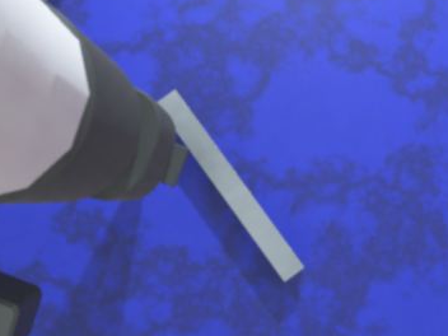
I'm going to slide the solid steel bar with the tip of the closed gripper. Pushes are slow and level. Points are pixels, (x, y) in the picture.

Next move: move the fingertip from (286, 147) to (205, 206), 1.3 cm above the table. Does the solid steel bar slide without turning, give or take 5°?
No
